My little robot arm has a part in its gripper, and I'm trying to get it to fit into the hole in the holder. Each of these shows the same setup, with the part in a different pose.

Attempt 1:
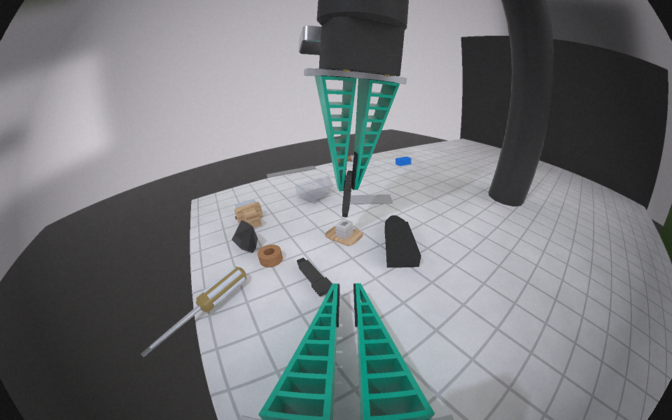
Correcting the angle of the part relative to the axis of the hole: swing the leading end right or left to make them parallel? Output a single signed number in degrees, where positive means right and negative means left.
7

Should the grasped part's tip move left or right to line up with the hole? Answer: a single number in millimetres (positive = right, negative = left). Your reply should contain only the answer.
-1

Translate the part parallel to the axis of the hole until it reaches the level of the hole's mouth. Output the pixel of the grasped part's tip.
[345, 222]

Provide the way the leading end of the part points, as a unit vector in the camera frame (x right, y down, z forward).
[-0.06, 0.84, 0.54]

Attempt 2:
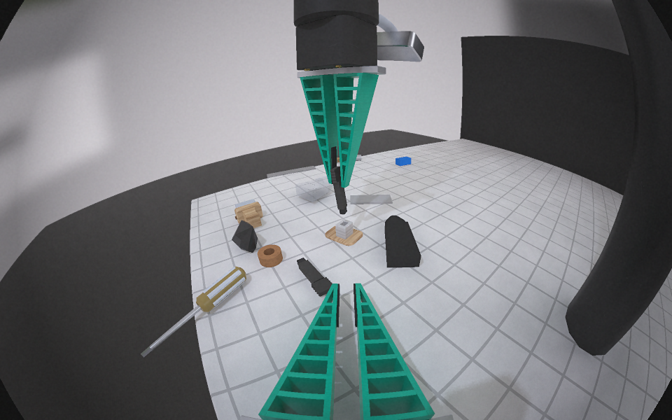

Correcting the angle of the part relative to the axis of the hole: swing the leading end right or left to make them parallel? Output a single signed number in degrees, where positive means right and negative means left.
-7

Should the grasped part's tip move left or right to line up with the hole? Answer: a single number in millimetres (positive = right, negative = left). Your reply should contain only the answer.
0

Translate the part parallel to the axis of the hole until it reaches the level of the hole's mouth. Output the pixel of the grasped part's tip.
[344, 223]

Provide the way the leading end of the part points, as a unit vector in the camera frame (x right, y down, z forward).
[0.18, 0.91, 0.36]

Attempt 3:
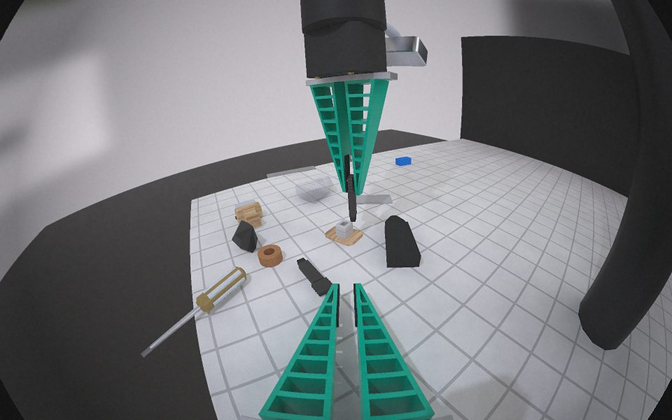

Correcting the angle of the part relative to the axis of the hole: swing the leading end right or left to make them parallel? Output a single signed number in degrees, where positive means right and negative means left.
-1

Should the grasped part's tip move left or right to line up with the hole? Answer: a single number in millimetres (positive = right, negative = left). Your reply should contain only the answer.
-10

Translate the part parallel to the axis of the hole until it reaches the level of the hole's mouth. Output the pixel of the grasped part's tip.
[353, 224]

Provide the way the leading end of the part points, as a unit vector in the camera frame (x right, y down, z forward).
[0.08, 0.89, 0.44]

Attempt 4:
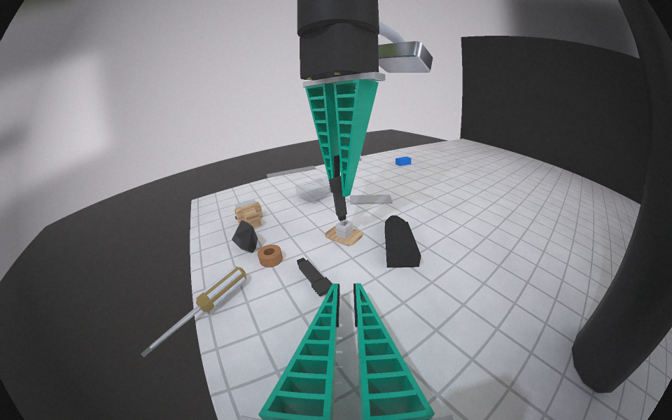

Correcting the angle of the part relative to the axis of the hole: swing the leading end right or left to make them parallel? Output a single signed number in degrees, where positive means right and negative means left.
-4

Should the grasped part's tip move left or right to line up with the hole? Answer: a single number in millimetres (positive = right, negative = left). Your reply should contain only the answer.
2

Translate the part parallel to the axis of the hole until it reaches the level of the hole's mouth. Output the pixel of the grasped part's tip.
[342, 222]

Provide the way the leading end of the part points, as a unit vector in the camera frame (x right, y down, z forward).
[0.13, 0.83, 0.54]

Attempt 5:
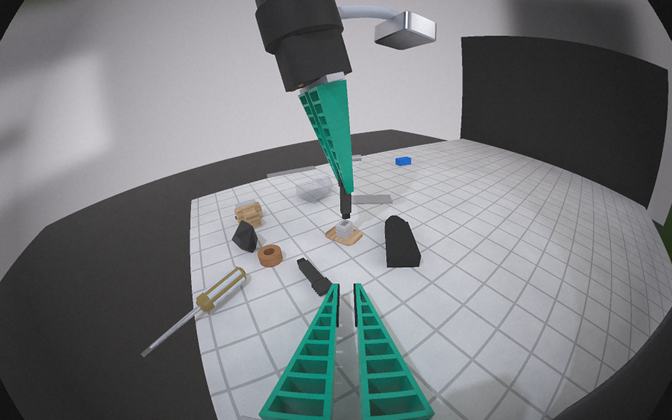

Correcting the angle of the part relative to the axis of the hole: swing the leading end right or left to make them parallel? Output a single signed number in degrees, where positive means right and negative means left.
1

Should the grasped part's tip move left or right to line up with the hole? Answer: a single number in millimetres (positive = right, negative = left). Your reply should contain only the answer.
-2

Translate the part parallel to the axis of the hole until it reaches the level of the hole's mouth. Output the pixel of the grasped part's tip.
[346, 221]

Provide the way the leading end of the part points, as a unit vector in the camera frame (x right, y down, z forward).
[0.03, 0.96, 0.27]

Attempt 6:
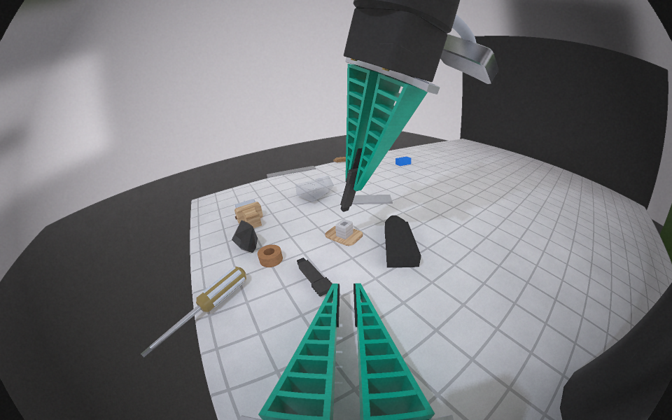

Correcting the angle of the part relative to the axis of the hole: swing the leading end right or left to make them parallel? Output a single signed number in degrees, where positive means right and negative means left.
15

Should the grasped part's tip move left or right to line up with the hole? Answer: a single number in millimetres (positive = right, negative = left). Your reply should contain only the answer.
-1

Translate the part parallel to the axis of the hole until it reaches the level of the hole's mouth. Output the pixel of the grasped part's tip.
[345, 223]

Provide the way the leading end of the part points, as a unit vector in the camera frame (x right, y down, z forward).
[-0.20, 0.75, 0.63]

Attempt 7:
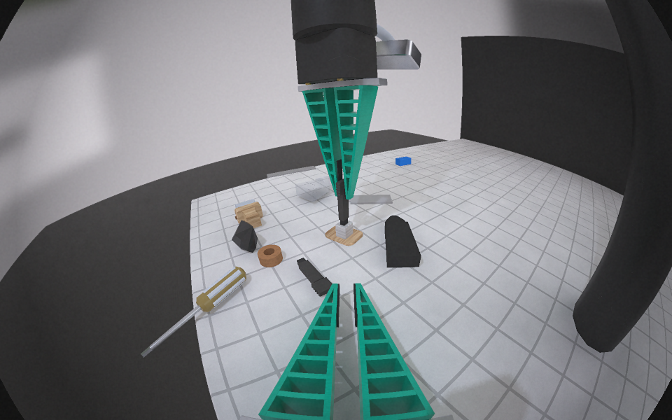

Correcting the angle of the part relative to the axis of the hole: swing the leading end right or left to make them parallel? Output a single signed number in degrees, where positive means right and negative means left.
0

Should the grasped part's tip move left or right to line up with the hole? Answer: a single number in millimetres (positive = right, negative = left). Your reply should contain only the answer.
0

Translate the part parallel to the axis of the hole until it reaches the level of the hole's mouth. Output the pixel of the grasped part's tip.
[344, 223]

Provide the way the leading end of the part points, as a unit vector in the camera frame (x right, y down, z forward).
[0.06, 0.89, 0.46]
